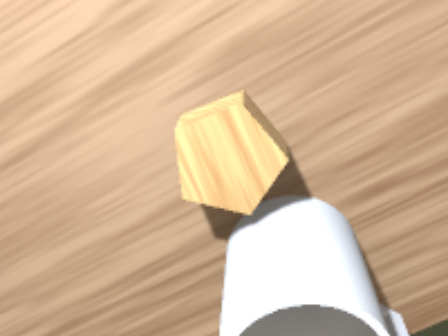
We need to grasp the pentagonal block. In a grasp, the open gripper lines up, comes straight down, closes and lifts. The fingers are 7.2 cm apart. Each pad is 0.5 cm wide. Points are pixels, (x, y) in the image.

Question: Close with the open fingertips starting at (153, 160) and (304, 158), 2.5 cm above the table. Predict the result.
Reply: It's held firmly, and lifts cleanly.
